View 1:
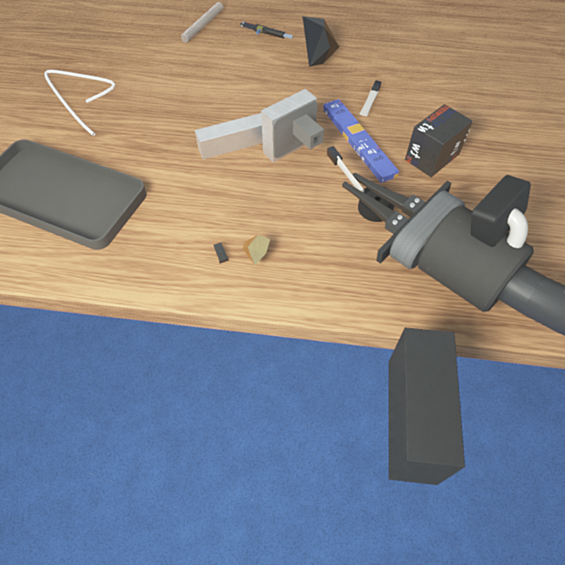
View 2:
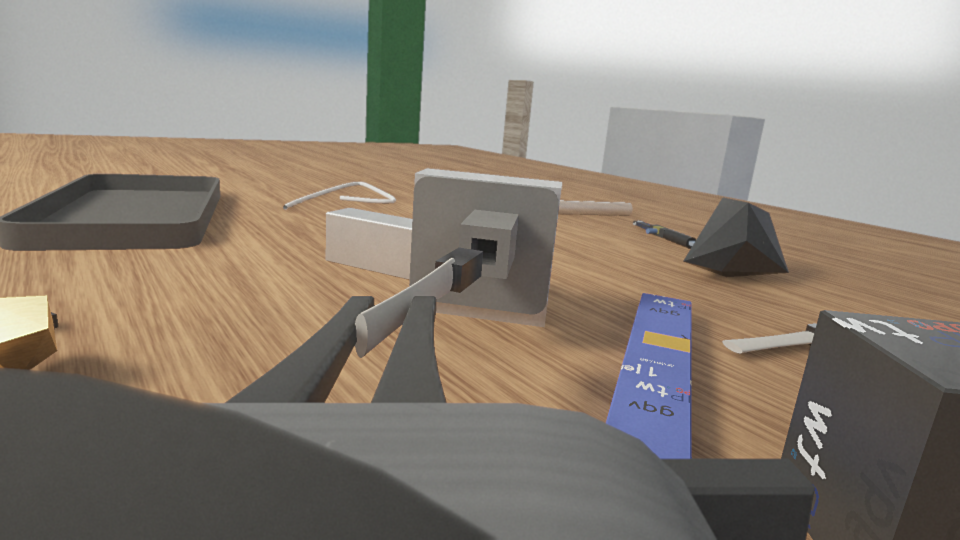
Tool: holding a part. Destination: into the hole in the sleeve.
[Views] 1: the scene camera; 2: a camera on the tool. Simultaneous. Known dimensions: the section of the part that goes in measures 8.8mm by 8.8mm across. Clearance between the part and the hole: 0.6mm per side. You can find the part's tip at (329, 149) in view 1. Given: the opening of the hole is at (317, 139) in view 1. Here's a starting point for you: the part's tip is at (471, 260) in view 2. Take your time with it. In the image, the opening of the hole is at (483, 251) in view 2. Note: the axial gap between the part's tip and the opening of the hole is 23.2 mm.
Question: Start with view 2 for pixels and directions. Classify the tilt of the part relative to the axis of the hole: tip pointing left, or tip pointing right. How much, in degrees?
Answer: 11 degrees right

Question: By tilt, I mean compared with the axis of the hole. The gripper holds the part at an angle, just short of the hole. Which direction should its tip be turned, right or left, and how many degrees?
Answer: Left, 11 degrees

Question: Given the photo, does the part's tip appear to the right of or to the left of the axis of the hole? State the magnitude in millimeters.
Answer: 0.6 mm left

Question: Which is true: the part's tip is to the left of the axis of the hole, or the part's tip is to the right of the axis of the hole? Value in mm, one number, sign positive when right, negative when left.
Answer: -0.6

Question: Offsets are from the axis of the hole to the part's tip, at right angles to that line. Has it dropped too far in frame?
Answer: No

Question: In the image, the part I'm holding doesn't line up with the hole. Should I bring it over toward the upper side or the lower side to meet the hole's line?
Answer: lower

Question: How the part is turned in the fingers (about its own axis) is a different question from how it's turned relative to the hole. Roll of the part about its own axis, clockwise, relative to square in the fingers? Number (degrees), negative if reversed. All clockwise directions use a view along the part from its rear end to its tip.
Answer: +4
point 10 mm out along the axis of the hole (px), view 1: (322, 144)
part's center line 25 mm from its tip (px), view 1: (340, 163)
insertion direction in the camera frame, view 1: [-0.61, -0.68, 0.41]
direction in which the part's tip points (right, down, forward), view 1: [-0.45, -0.77, 0.46]
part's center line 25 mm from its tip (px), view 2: (442, 280)
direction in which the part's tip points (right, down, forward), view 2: [0.34, -0.24, 0.91]
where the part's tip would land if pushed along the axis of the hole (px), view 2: (482, 244)
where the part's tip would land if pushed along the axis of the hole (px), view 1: (316, 138)
